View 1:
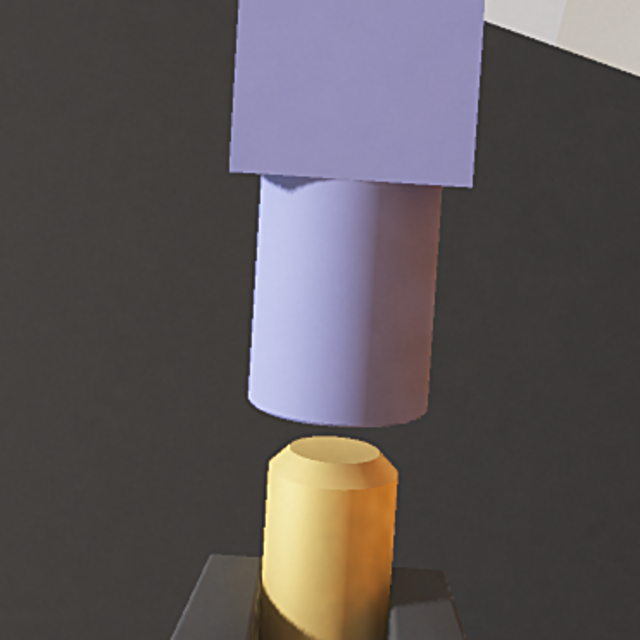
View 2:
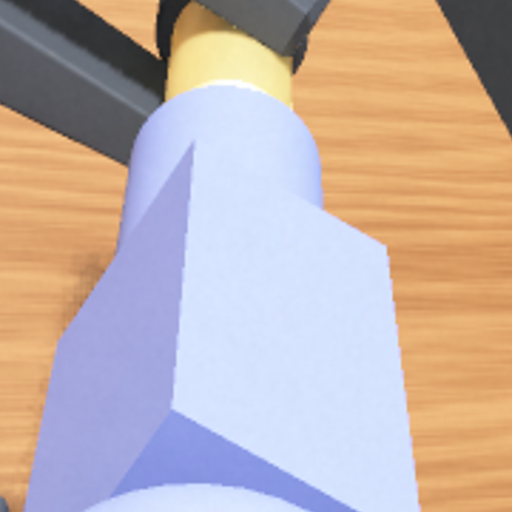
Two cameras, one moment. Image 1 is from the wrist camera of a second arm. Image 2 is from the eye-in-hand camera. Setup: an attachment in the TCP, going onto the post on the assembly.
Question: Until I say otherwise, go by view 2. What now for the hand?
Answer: It's lined up and straight, so push it straight on.

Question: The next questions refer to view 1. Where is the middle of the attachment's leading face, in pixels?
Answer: (337, 403)

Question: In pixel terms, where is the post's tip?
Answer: (334, 449)

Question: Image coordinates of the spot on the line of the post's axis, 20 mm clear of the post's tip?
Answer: (346, 258)

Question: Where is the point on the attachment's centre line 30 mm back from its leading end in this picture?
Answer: (355, 114)

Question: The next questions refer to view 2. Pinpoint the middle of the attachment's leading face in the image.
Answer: (225, 171)

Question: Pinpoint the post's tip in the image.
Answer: (226, 149)

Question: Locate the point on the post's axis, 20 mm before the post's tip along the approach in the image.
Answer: (221, 246)

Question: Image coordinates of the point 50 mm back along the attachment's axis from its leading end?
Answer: (210, 481)

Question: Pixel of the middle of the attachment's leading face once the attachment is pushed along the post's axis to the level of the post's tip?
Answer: (226, 149)

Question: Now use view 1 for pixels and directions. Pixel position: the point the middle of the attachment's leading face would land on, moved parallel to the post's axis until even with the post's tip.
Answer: (334, 449)
